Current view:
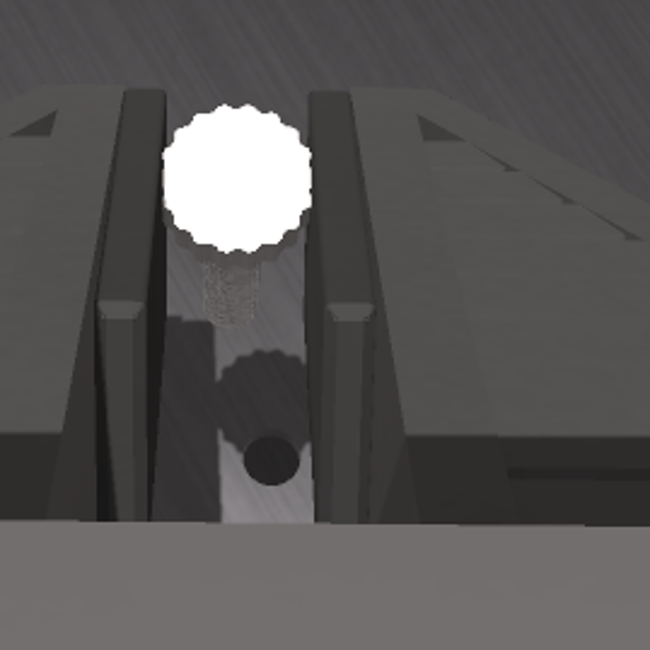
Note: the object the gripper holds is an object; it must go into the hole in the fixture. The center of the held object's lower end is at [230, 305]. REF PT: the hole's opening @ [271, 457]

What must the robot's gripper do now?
Tilt the object's top 3° farther from the camera, pivoting on its leading end. Shift the object 3.1 mm right and 2.3 mm closer to the camera. Then guide it straight in.
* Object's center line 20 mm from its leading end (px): [236, 187]
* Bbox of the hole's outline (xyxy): [242, 429, 300, 485]
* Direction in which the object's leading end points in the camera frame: [-0.02, 0.36, 0.93]
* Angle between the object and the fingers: 42°
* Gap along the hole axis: 21.9 mm
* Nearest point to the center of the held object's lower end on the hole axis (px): [283, 349]
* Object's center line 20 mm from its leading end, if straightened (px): [235, 163]
